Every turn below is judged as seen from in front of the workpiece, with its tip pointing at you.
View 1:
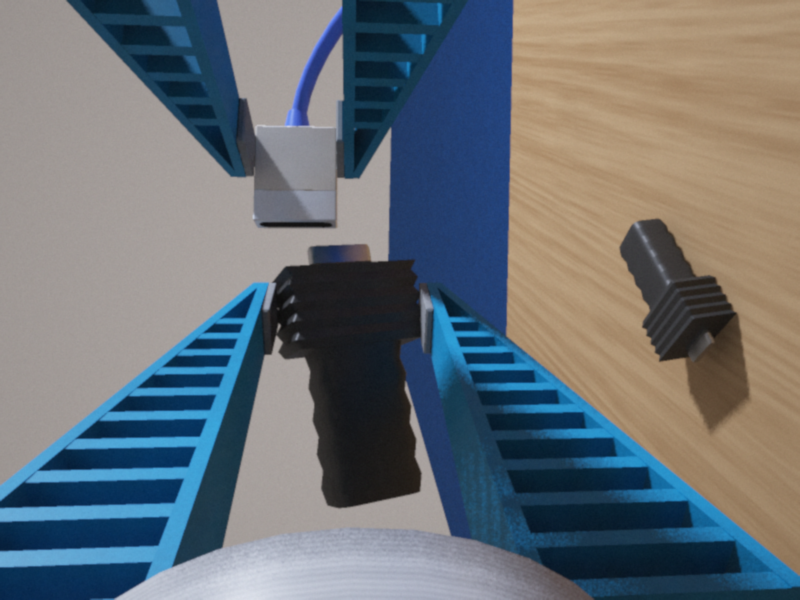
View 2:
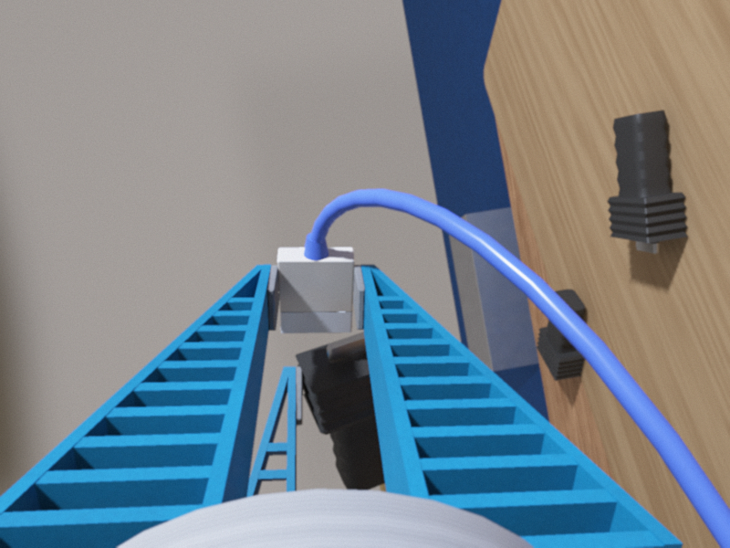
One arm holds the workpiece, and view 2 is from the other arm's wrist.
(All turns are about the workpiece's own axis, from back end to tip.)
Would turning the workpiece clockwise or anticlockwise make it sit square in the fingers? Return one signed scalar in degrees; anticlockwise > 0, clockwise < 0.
-18
